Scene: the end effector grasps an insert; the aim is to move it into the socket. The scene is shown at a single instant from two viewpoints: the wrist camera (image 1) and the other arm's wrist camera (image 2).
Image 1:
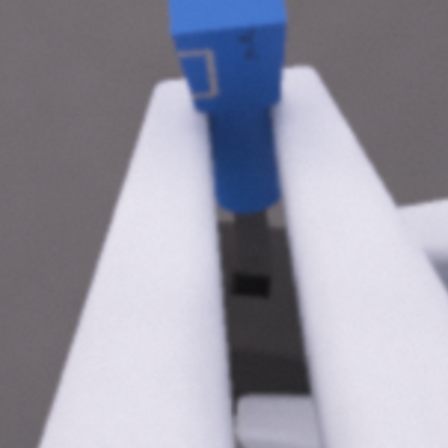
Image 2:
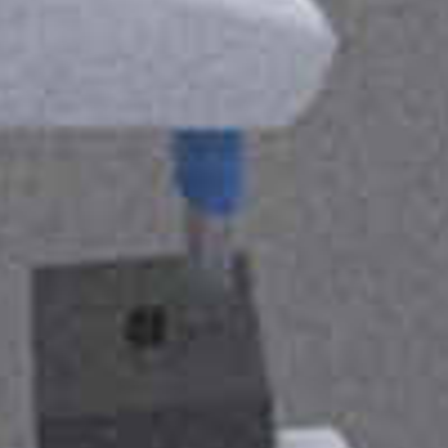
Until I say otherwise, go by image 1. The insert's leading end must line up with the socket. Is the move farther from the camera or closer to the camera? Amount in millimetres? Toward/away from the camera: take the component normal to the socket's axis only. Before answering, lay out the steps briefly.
Image 1: tip at (254, 247), socket at (251, 284)
Image 2: tip at (209, 315), socket at (145, 325)
Let g be the gap along the axis, d the offset away from image 1's camera, and s the offset to the right in image 1
s ≈ 1.0 mm
In image 1 it looks 4.1 mm out along the axis: 0.45 g + 0.89 d - 0.01 s = 4.1
In image 2 it looks 0.3 mm out along the axis: 0.8 g + 0.15 d - 0.58 s = 0.3
Solving: g = 0.3 mm, d = 4.5 mm
Answer: Closer, 4.5 mm
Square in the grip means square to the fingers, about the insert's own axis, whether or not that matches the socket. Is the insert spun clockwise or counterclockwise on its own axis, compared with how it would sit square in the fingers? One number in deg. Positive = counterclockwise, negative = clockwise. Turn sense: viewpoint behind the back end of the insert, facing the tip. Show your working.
Across its tip, its midline runs from (238, 249) to (270, 246)
Square in the fingers, that would run from (238, 249) to (270, 246)
So it's rolled about 0°
Answer: 0
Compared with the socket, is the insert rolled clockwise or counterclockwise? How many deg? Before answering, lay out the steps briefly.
Across its tip, its midline runs from (238, 249) to (270, 246)
Matched to the socket, that would run from (238, 246) to (270, 249)
So it's rolled about 13° counterclockwise
Answer: Counterclockwise, 13°
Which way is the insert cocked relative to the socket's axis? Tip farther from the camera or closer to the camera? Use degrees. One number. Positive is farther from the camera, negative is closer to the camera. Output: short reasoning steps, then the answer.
Tip at (254, 247)
30 mm back along its center line: (236, 94)
If it were straight, that would be at (233, 106)
The difference has a component of 11.2 px farther from the camera
At about 8.08 px/mm, that's 11.2 / 8.08 = 1.4 mm
Its back end leans asin(1.4 / 30) = 3° that way, so its tip points closer to the camera
Answer: -3
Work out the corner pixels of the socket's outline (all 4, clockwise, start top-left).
(234, 271), (271, 275), (268, 297), (231, 293)
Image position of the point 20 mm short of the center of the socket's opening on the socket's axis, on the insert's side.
(237, 196)
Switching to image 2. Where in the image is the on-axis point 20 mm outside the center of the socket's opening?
(122, 80)
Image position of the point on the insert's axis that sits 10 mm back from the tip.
(208, 197)
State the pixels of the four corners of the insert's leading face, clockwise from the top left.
(186, 302), (216, 297), (233, 329), (202, 334)
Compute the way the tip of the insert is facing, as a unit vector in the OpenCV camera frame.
[0.06, 0.85, 0.52]
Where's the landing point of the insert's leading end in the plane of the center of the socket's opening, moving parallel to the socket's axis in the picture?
(209, 318)
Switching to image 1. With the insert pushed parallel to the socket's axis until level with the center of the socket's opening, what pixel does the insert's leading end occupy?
(254, 248)
